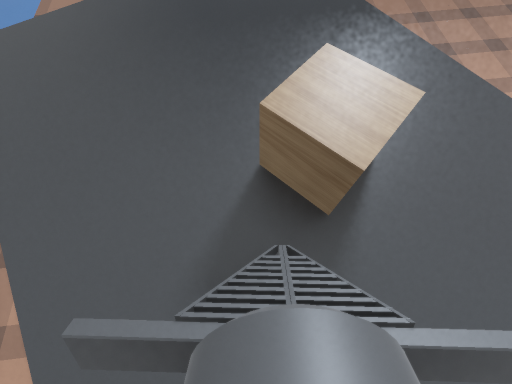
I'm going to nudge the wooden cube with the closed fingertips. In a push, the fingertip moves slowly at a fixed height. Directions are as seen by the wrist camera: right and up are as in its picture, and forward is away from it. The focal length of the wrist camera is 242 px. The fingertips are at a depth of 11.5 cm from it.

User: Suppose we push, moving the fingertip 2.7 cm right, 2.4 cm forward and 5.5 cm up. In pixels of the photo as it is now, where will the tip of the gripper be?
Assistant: (323, 142)

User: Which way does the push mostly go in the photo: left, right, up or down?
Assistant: up

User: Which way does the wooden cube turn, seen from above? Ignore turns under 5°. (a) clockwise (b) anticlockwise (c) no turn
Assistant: c
